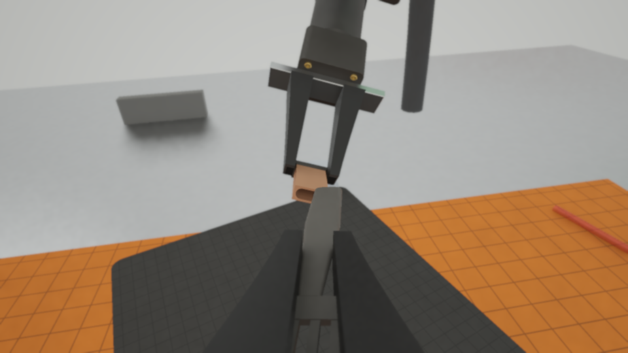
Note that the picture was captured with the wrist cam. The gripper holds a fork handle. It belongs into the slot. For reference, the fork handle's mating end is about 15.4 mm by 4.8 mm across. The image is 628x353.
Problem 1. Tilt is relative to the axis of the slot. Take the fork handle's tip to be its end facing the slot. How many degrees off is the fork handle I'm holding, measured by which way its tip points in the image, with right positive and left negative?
6.3°
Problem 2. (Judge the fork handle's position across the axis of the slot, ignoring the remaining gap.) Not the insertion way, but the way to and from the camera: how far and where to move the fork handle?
3.3 mm farther from the camera
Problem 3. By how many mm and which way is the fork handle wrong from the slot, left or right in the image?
11.0 mm right
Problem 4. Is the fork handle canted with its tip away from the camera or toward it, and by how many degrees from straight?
Tip away from the camera, 6.1°
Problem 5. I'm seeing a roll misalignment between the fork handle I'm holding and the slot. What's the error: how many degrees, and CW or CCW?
17.9° CCW
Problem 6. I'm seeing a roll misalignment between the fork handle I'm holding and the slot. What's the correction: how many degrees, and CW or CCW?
17.9° CW
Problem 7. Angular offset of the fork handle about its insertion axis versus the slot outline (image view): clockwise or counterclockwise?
counterclockwise
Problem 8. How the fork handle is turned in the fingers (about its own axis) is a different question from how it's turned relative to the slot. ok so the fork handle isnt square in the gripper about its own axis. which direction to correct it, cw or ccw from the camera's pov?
cw
